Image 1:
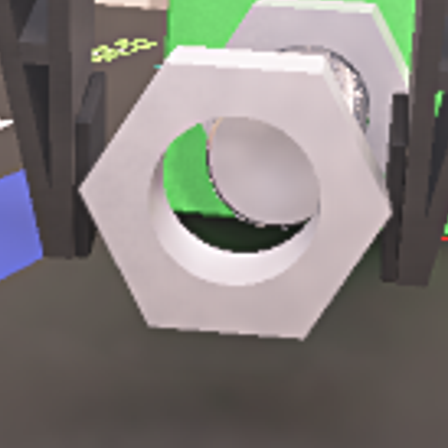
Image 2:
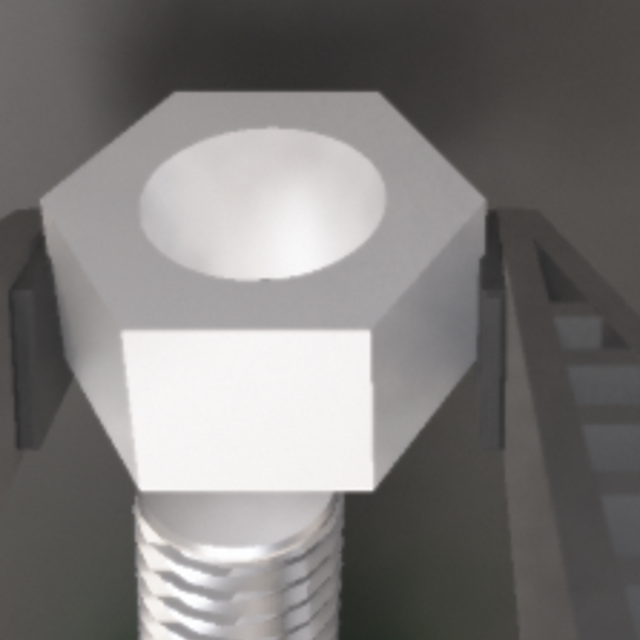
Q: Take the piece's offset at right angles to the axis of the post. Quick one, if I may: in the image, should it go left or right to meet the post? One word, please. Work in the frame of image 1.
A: right
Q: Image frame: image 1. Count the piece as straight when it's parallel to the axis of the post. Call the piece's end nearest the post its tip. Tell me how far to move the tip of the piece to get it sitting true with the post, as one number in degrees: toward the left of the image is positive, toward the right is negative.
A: -3.1°
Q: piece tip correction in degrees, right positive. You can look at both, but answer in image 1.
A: 3.1
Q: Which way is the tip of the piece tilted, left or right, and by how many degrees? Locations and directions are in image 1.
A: Left, 3.1 degrees
